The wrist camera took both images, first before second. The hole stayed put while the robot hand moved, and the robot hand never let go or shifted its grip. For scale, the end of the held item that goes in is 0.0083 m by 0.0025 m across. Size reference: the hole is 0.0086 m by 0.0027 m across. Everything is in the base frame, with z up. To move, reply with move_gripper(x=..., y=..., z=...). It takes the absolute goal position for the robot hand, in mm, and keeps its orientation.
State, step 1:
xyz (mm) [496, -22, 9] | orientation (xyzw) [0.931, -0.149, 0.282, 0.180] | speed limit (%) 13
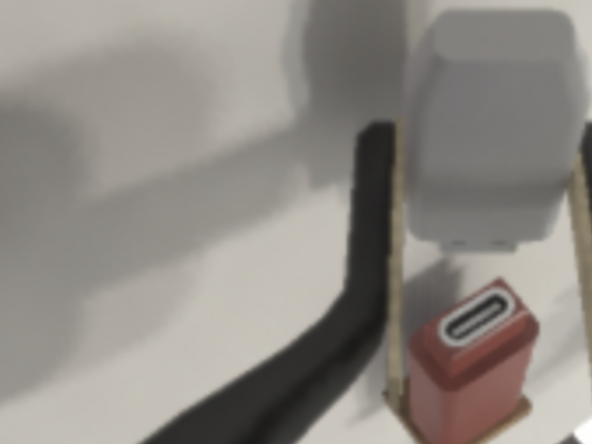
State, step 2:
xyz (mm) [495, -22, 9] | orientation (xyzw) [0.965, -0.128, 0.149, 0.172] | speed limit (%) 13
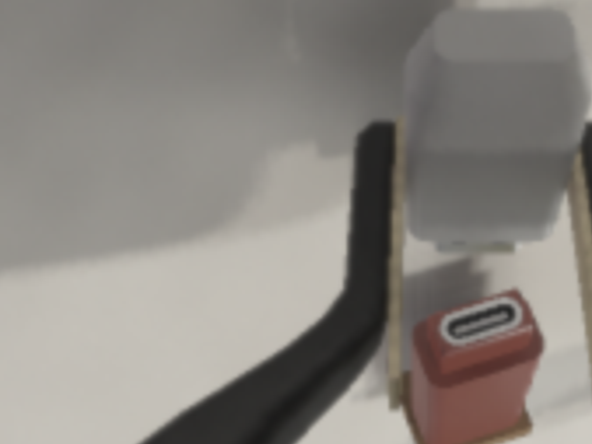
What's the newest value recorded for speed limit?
13%
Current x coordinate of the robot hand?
495 mm
